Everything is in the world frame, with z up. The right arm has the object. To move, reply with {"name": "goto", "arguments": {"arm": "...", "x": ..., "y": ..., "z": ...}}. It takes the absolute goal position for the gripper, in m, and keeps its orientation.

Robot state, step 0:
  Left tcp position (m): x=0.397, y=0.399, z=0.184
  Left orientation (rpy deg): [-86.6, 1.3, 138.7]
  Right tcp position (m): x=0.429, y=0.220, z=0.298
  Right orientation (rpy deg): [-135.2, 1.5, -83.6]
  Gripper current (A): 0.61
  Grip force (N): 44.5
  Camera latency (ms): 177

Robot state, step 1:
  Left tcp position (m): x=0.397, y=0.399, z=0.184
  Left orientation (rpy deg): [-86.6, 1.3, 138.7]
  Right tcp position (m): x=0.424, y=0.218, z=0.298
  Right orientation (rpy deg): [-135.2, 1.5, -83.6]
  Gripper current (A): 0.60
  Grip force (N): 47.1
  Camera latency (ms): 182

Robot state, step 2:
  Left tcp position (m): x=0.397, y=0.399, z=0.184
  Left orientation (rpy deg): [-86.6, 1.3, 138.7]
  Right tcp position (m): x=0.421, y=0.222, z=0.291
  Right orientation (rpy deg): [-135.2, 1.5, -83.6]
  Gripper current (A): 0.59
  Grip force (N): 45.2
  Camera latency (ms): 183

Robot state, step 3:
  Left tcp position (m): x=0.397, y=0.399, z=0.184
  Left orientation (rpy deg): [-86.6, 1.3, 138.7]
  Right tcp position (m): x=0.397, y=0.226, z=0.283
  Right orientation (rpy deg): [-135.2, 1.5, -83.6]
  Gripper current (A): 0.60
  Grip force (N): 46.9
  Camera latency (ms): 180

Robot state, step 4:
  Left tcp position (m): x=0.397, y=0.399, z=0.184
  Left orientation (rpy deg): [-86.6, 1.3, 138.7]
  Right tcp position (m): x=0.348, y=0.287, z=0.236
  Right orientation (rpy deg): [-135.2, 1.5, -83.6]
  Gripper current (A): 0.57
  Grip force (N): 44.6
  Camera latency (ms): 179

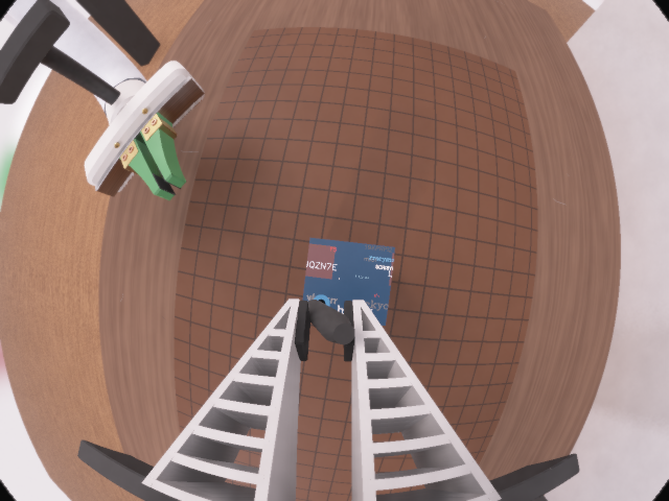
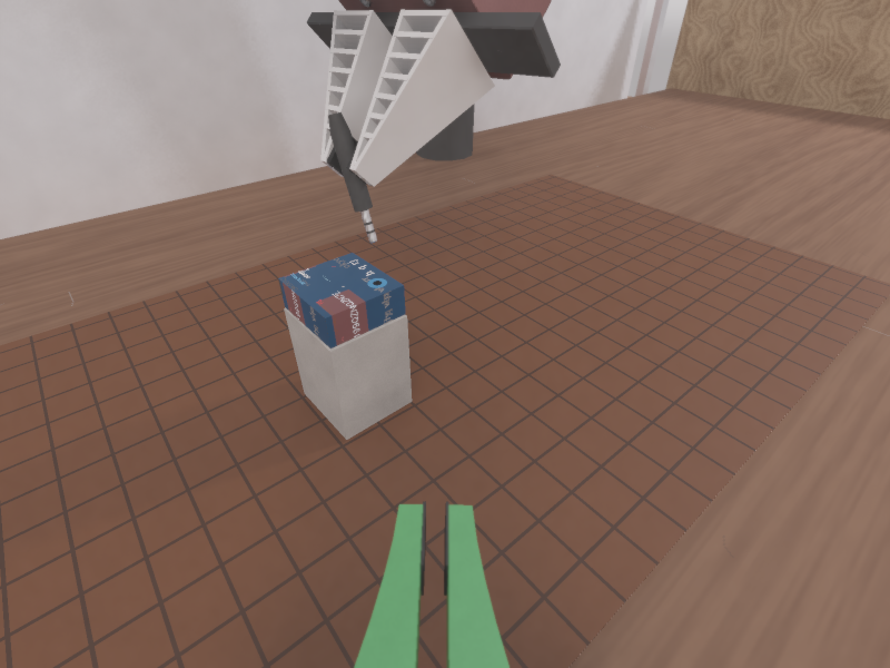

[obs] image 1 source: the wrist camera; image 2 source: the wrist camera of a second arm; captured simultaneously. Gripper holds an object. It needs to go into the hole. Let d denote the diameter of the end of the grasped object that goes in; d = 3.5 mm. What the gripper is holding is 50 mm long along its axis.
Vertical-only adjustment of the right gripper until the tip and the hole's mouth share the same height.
{"name": "goto", "arguments": {"arm": "right", "x": 0.348, "y": 0.287, "z": 0.214}}
